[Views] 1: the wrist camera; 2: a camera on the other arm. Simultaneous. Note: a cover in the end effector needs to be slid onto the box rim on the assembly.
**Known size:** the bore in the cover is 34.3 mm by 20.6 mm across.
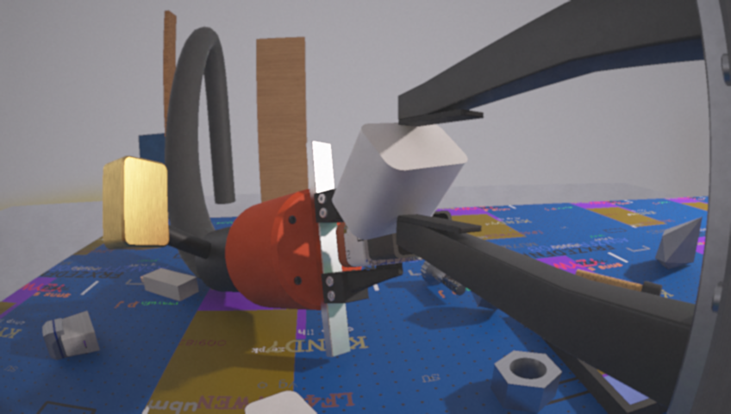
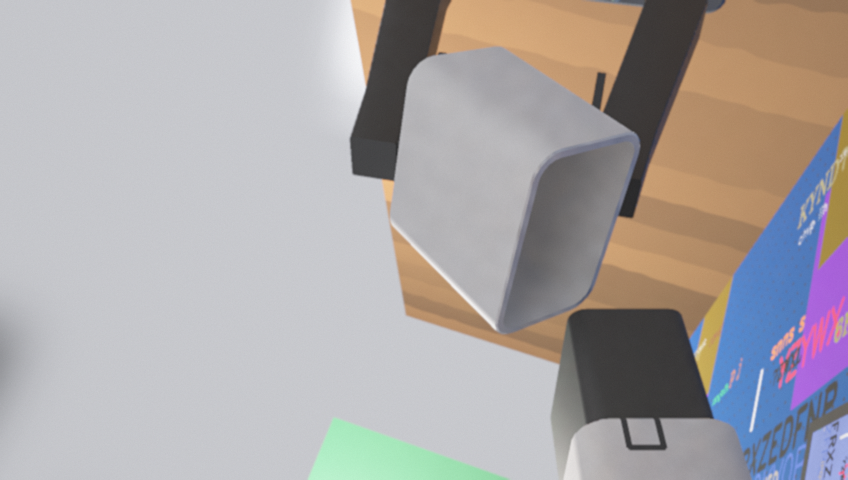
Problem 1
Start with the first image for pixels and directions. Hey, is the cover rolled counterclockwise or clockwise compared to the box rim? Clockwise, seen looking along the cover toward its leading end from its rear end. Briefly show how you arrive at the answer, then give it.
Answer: Across its leading end, its midline runs from (367, 189) to (397, 232)
Matched to the box rim, that would run from (371, 189) to (393, 233)
So it's rolled about 10° counterclockwise
=> counterclockwise
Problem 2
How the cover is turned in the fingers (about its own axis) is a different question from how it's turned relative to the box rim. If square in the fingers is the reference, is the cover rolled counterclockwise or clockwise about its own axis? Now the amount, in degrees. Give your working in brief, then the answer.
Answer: Across its leading end, its midline runs from (367, 189) to (397, 232)
Square in the fingers, that would run from (371, 189) to (393, 233)
So it's rolled about 9° counterclockwise
=> 9 degrees counterclockwise
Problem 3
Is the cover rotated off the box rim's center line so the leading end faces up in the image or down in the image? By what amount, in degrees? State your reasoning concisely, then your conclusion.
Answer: Leading end at (381, 210)
30 mm back along its center line: (412, 152)
If it were straight, that would be at (425, 196)
The difference has a component of 48.4 px up in the image
At about 2.94 px/mm, that's 48.4 / 2.94 = 16.5 mm
Its rear end leans asin(16.5 / 30) = 33° that way, so its leading end points down in the image
=> 33 degrees down
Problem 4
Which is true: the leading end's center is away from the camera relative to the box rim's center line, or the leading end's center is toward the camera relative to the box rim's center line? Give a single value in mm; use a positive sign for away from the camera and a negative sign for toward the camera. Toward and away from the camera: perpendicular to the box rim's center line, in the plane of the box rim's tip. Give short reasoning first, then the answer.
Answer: The first image: leading end at (381, 210), box rim at (424, 233)
The second image: leading end at (567, 238), box rim at (612, 371)
Let g be the gap along the axis, d the offset away from the first image's camera, and s the offset downward in the first image
s ≈ -13.3 mm
In the first image it looks -15.0 mm out along the axis: 0.58 g + 0.81 d + 0.05 s = -15.0
In the second image it looks 22.5 mm out along the axis: 0.79 g - 0.56 d - 0.25 s = 22.5
Solving: g = 7.8 mm, d = -23.3 mm
=> -23.3
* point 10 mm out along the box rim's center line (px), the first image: (438, 230)
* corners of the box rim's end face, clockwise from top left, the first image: (390, 213), (450, 210), (455, 251), (394, 259)
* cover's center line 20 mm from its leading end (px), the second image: (493, 178)
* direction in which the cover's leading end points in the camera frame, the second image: [0.56, 0.55, -0.62]
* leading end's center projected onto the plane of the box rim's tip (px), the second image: (573, 272)
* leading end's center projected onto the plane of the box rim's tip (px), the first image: (372, 213)
